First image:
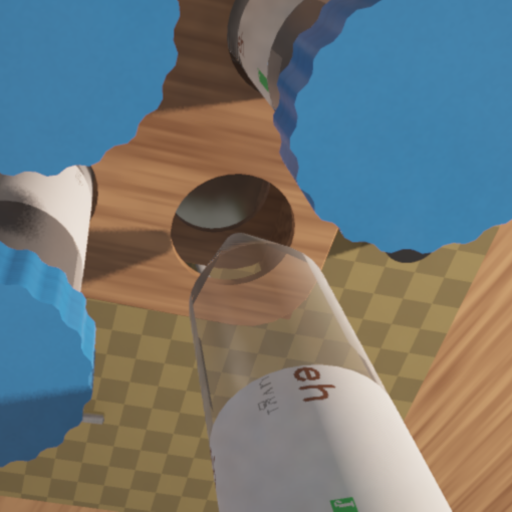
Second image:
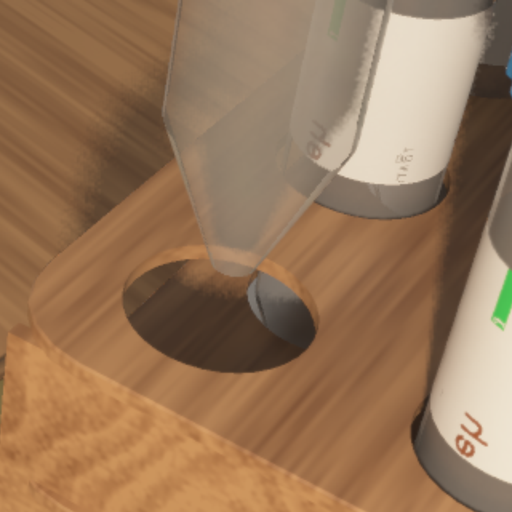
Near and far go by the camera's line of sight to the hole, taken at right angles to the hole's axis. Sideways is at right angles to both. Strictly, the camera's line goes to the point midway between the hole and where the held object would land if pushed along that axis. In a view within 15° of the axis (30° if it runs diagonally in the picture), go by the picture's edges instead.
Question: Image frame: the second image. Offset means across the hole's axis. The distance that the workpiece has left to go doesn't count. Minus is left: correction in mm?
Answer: -0.6 mm
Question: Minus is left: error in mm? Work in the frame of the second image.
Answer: 0.6 mm
